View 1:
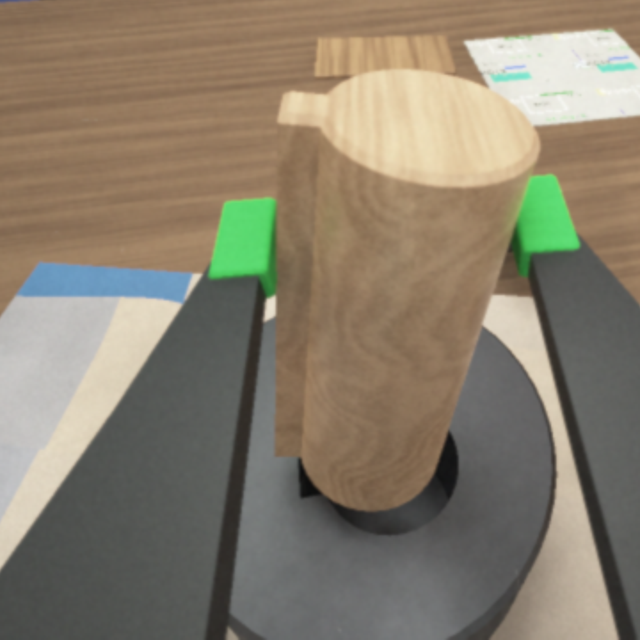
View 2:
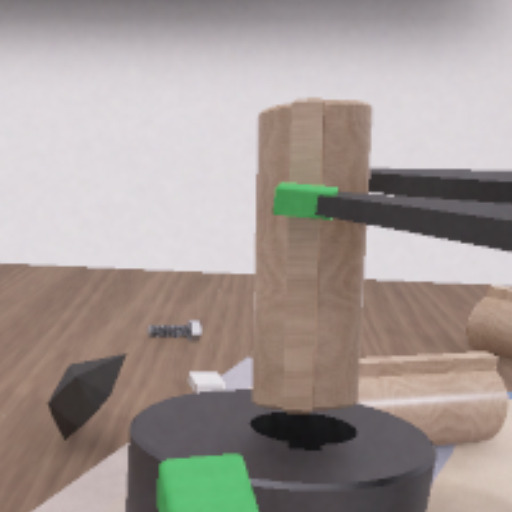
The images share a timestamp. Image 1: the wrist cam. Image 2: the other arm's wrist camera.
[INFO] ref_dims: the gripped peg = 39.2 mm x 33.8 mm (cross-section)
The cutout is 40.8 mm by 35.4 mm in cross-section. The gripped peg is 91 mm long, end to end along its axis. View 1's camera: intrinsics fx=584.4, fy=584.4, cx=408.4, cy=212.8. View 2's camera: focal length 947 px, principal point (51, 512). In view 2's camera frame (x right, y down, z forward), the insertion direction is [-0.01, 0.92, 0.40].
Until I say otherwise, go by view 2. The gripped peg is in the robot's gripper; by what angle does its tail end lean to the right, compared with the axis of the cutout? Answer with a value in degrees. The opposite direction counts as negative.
-5
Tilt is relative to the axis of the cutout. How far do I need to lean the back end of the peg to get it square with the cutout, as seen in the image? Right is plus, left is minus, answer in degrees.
5°
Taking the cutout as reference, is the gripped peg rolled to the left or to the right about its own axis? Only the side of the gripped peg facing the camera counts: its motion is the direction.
left
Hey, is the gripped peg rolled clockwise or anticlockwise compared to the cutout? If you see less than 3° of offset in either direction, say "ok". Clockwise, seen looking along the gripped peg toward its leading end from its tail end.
clockwise
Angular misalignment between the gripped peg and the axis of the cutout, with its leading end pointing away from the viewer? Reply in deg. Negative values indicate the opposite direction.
-8
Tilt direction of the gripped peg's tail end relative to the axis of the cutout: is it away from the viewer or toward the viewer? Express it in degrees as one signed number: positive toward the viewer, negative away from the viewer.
-8
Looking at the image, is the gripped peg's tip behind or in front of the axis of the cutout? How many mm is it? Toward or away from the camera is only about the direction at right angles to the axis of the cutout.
4.8 mm in front
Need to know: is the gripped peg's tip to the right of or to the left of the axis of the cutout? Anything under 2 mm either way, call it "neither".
neither
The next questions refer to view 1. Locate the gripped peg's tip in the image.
(369, 443)
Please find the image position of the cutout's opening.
(389, 460)
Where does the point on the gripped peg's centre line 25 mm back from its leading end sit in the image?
(381, 380)
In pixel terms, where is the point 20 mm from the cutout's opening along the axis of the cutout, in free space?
(389, 423)
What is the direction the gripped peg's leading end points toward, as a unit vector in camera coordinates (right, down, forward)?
[-0.14, 0.78, 0.60]
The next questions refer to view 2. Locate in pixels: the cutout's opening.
(303, 427)
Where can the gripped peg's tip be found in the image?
(304, 403)
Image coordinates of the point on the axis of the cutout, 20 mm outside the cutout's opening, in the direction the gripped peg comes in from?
(310, 369)
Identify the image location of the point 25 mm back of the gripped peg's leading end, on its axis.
(306, 326)
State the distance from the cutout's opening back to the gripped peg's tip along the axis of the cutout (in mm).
9.6
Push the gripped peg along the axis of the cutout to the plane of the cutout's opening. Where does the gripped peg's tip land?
(300, 431)
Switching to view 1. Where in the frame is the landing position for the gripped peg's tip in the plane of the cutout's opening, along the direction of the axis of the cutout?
(371, 460)
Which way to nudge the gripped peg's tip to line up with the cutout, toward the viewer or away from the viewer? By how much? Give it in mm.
0.4 mm toward
